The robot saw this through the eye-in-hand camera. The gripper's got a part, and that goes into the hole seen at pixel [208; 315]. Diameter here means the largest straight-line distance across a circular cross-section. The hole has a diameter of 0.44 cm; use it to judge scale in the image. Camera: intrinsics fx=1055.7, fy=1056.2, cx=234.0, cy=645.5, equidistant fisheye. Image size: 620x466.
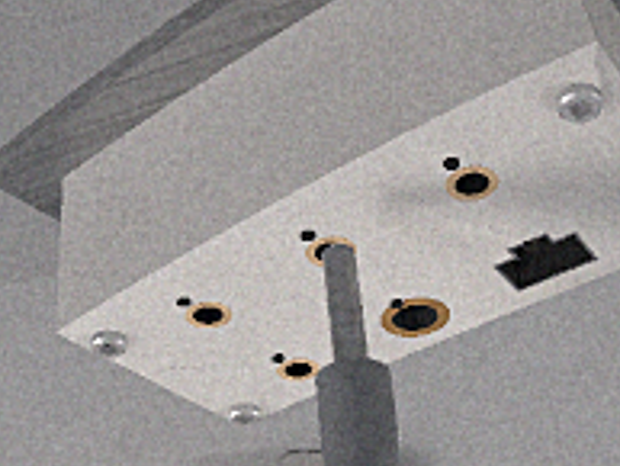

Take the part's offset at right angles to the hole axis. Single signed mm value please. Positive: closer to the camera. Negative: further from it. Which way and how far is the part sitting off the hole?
23.1

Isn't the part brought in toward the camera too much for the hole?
Yes

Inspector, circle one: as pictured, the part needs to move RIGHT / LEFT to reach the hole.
Left
